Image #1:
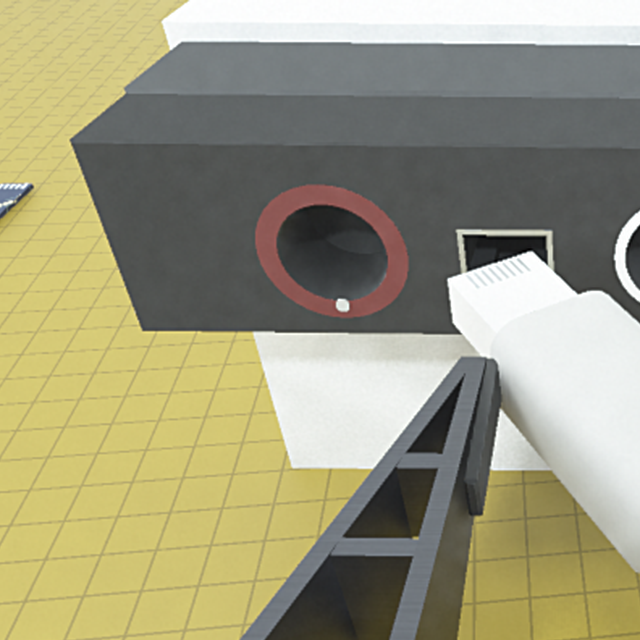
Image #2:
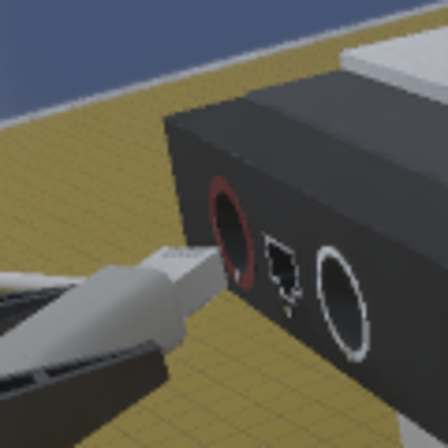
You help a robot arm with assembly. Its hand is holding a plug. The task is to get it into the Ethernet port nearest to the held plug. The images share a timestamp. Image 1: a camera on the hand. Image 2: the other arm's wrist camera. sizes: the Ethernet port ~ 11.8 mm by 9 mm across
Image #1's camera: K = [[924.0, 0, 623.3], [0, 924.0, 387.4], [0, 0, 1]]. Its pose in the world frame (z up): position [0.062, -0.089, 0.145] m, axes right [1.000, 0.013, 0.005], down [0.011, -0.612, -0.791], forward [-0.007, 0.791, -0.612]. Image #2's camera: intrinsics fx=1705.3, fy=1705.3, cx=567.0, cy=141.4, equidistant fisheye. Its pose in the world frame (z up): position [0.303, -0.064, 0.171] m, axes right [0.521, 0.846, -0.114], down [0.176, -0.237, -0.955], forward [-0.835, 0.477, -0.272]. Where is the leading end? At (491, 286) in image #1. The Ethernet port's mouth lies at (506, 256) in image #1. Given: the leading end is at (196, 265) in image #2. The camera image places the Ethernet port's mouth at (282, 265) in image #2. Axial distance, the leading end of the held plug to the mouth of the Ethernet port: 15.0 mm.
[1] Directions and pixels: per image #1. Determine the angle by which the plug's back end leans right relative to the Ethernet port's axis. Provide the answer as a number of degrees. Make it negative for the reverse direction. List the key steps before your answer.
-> Leading end at (491, 286)
30 mm back along its center line: (622, 423)
If it were straight, that would be at (454, 442)
The difference has a component of 161.9 px right
At about 9.64 px/mm, that's 161.9 / 9.64 = 16.8 mm
Its back end leans asin(16.8 / 30) = 34° that way, so its leading end points left
Answer: +34
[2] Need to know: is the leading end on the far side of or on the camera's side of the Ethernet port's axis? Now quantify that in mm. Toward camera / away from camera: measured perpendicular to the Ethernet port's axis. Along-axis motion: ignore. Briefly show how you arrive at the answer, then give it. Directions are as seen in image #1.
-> Image #1: leading end at (491, 286), Ethernet port at (506, 256)
Image #2: leading end at (196, 265), Ethernet port at (282, 265)
Let g be the gap along the axis, d the offset away from image #1's camera, and s the offset to the right in image #1
s ≈ -1.0 mm
In image #1 it looks 4.1 mm out along the axis: 0.51 g + 0.86 d + 0.01 s = 4.1
In image #2 it looks 13.7 mm out along the axis: 0.95 g + 0.18 d - 0.25 s = 13.7
Solving: g = 14.9 mm, d = -4.1 mm
Answer: 4.1 mm to the camera's side
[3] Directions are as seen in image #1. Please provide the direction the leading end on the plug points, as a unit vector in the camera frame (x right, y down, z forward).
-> [-0.55, -0.56, 0.62]
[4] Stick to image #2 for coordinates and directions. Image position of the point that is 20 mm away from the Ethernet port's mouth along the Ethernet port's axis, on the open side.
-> (172, 297)
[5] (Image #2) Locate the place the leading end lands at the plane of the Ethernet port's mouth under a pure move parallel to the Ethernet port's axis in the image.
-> (278, 242)
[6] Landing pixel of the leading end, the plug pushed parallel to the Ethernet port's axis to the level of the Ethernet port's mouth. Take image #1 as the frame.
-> (505, 229)
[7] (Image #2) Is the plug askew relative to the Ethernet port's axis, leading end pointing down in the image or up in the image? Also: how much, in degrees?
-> 14 degrees up
